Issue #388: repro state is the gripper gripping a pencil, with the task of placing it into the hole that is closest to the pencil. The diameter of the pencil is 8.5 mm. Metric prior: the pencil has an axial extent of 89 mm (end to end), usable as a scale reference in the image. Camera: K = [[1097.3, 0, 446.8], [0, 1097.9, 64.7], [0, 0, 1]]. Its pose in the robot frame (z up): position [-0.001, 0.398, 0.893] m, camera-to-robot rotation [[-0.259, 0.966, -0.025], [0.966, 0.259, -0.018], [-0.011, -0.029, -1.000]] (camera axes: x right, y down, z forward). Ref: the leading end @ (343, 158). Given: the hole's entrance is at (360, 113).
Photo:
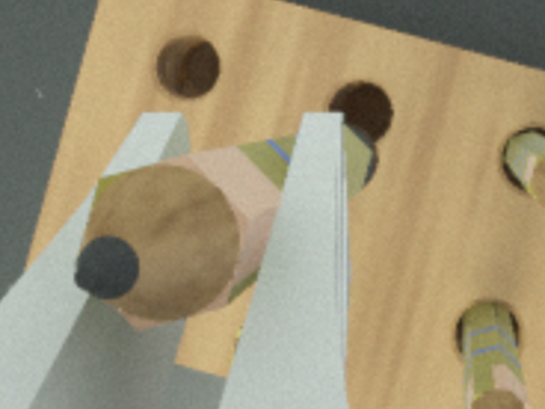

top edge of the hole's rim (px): (360, 80)
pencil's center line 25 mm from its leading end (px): (314, 171)
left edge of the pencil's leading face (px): (315, 158)
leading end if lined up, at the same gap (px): (318, 120)
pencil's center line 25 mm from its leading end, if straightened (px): (315, 173)
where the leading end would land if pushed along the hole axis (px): (377, 140)

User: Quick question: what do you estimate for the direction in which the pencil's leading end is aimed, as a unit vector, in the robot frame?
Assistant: [0.00, 0.00, -1.00]

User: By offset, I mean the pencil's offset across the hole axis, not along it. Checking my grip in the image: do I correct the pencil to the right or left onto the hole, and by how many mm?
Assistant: Left, 3.0 mm

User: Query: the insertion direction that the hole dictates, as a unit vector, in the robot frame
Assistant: [0.00, 0.00, -1.00]

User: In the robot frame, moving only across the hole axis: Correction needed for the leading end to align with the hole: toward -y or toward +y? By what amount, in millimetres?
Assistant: 4.1 mm -y

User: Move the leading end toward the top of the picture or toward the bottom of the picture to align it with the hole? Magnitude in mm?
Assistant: 4.5 mm up

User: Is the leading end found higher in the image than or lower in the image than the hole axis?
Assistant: lower

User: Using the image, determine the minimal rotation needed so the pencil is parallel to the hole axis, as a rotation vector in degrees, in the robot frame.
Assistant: [0, 0, 0]
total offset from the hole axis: 5.4 mm
